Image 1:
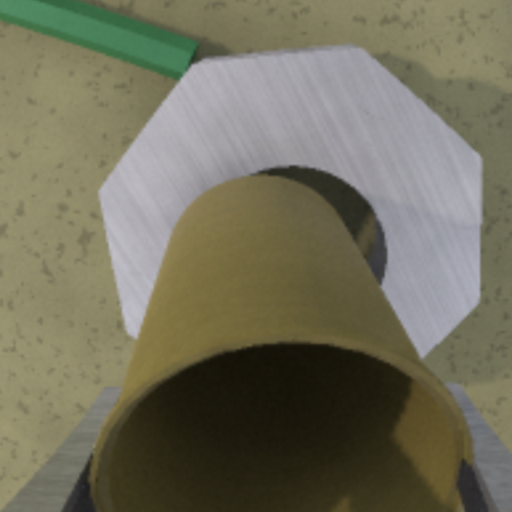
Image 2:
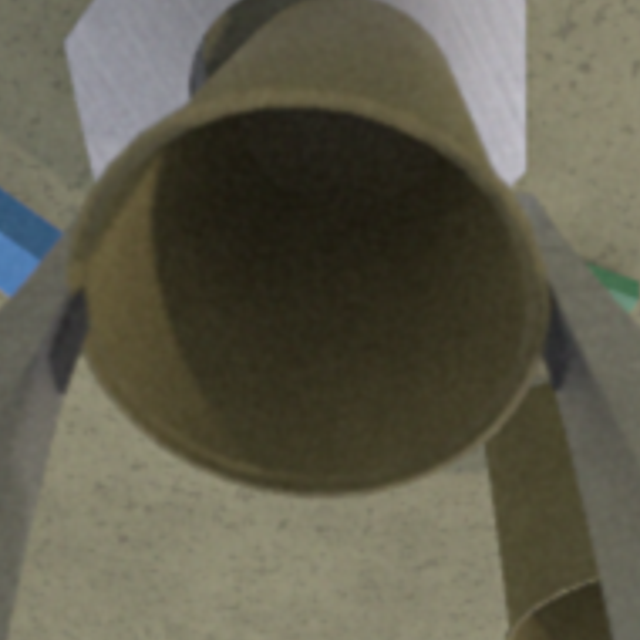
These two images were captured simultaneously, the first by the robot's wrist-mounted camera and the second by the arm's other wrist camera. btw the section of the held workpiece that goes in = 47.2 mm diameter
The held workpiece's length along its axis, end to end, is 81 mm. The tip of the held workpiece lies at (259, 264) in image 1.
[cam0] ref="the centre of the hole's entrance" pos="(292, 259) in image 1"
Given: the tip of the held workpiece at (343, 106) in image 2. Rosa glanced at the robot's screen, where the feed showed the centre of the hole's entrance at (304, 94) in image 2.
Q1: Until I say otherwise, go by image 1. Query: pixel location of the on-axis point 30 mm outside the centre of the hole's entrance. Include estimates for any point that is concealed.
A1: (292, 308)
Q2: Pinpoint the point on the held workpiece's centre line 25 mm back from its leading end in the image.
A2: (264, 313)
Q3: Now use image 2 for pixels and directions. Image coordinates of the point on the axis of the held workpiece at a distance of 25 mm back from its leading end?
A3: (335, 150)
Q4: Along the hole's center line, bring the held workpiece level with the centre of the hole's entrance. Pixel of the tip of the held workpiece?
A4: (343, 96)
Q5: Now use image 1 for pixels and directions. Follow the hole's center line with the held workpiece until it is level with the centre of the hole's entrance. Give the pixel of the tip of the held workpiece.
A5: (260, 257)
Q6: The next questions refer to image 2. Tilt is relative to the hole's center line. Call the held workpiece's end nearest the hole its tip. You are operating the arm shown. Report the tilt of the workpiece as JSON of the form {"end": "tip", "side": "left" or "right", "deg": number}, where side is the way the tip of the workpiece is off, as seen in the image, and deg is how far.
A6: {"end": "tip", "side": "right", "deg": 5}
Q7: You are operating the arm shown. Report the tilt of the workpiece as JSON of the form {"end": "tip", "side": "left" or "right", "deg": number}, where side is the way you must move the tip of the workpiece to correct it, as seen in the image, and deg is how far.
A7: {"end": "tip", "side": "left", "deg": 5}
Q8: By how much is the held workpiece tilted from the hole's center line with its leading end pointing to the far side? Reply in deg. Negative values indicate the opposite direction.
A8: 4
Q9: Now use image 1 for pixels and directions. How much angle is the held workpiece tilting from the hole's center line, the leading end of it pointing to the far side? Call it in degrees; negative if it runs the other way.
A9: -4
